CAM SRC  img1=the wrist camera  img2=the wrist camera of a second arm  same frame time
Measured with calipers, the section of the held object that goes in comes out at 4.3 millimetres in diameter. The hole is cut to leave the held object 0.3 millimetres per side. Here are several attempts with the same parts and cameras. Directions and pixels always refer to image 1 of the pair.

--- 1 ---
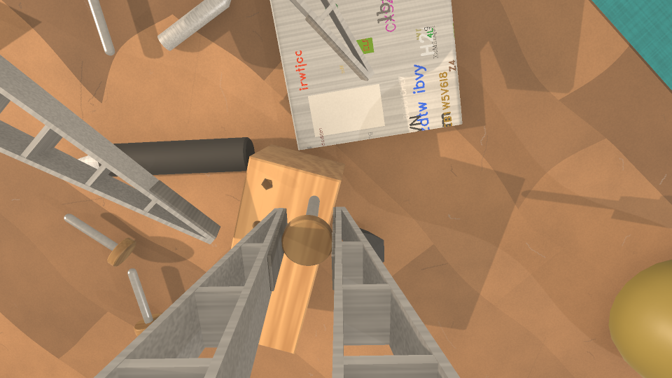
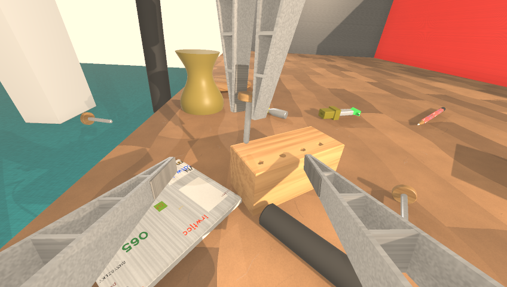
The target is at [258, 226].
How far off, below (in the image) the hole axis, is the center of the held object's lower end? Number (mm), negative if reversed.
-13.2
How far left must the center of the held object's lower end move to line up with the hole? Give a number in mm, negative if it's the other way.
24.3
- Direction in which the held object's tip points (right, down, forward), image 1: [0.00, -0.34, 0.94]
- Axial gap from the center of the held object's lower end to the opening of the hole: 3.8 mm

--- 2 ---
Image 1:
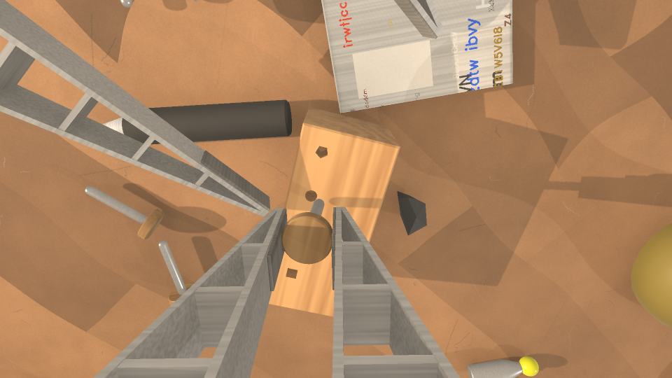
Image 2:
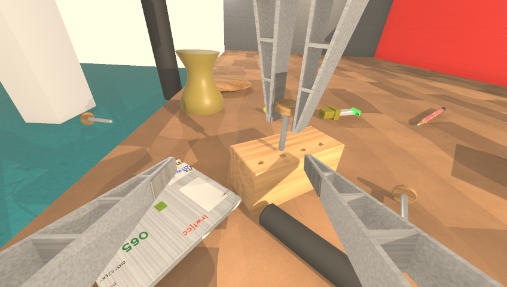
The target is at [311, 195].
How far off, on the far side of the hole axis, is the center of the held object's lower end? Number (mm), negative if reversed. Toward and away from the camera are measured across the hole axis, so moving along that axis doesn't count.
1.6
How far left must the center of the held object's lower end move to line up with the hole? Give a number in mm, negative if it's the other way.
3.6
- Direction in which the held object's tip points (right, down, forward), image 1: [0.06, -0.27, 0.96]
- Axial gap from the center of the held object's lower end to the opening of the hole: 1.9 mm

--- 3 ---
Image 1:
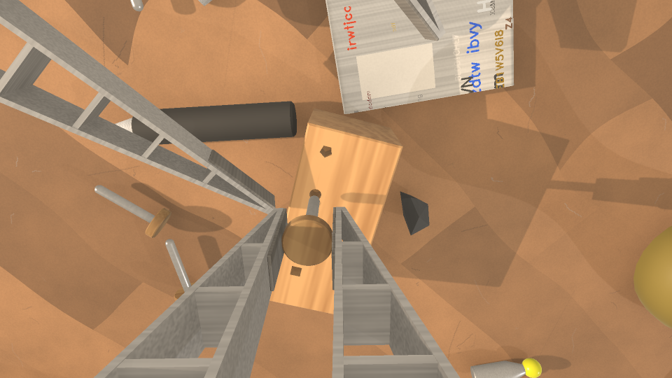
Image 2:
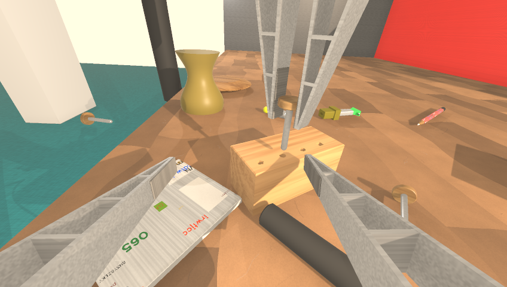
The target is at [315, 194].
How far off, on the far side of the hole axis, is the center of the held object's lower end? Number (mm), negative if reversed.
0.0
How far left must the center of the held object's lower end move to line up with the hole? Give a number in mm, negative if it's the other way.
0.0
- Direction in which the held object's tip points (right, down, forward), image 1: [0.00, -0.34, 0.94]
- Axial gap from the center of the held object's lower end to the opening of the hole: 4.8 mm

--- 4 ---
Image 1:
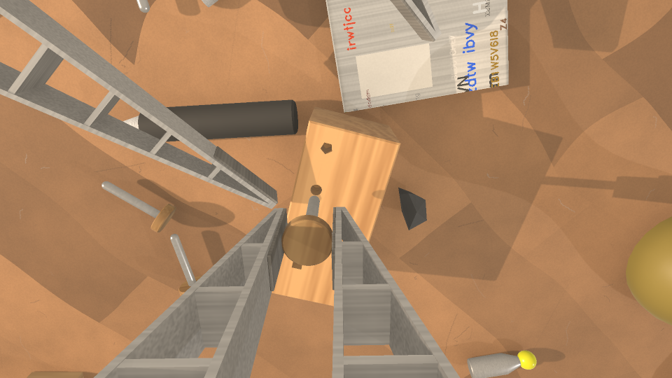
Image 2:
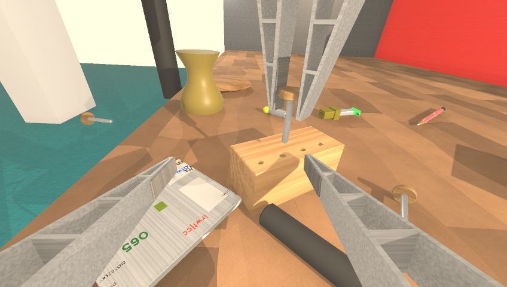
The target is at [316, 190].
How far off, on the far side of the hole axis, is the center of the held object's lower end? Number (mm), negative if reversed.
-0.2
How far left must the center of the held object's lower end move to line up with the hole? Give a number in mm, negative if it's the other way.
0.0
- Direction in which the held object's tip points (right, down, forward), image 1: [0.00, -0.34, 0.94]
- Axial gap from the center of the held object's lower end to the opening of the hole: 10.5 mm
